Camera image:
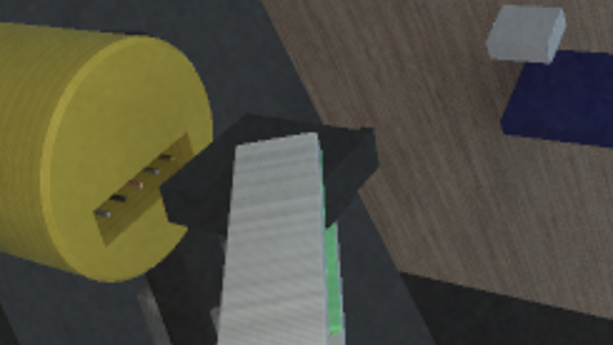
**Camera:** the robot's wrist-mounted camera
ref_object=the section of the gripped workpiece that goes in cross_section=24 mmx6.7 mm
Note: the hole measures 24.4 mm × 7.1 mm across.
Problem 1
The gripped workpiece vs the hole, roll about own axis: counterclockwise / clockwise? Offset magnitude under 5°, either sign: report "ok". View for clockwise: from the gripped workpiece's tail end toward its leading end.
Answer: ok
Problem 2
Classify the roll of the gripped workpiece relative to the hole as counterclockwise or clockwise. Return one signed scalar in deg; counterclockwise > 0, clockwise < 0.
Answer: -2
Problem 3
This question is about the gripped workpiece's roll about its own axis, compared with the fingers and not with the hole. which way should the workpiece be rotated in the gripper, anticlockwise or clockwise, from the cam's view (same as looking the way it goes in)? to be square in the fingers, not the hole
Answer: anticlockwise
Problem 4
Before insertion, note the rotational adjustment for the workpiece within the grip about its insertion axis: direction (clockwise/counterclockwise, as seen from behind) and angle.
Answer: Counterclockwise, 3°
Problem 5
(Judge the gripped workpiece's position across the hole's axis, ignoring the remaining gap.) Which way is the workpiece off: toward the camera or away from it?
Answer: Away from the camera, 3 mm.
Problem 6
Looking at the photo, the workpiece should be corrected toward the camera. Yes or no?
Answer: Yes
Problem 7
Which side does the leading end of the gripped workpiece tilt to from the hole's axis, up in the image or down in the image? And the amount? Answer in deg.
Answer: 0°
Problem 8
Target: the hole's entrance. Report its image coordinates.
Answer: (148, 187)
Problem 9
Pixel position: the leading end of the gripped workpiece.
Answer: (207, 164)
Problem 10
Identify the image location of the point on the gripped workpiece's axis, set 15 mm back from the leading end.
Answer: (282, 179)
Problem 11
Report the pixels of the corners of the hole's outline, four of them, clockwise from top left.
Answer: (92, 211), (187, 131), (196, 165), (105, 248)
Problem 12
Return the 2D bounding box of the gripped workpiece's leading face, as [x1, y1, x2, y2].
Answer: [157, 112, 252, 222]
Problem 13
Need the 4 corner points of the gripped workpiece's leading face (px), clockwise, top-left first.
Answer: (157, 186), (244, 112), (252, 146), (167, 222)
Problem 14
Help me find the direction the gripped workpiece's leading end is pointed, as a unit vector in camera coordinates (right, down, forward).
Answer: [-0.83, -0.08, 0.56]
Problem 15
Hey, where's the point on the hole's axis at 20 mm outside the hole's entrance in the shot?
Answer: (243, 207)
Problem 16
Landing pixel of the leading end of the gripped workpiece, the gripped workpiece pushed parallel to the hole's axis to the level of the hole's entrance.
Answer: (167, 157)
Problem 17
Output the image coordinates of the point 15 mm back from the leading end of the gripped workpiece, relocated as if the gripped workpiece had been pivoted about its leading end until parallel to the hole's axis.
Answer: (282, 179)
